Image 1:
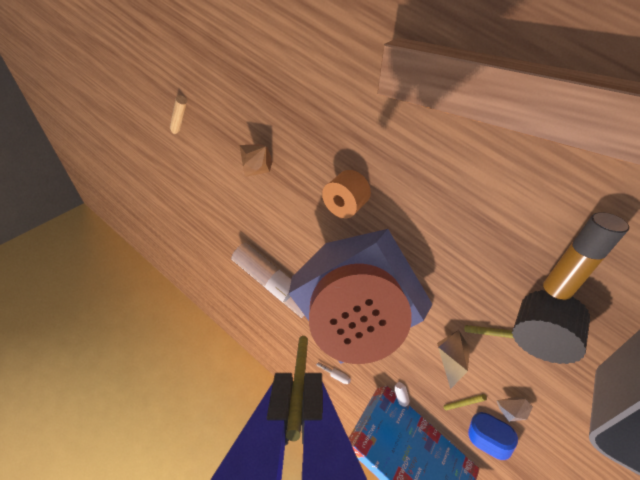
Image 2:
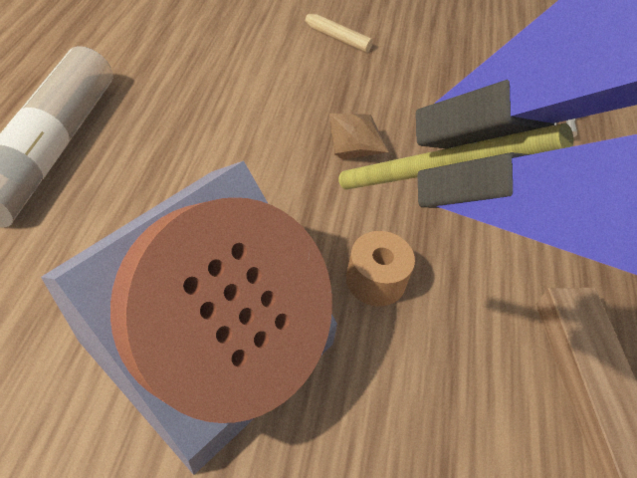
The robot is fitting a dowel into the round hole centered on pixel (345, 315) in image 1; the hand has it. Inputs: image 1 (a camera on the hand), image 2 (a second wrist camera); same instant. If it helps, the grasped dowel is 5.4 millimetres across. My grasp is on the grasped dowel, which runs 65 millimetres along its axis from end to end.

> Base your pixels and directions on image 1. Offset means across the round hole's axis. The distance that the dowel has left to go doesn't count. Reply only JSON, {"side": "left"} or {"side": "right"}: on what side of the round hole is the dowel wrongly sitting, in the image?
{"side": "left"}

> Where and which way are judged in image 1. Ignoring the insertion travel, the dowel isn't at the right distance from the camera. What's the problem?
It's too close to the camera.

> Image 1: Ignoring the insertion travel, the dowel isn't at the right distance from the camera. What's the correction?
Move it farther from the camera.

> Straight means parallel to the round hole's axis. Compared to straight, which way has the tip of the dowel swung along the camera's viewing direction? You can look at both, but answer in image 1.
Away from the camera
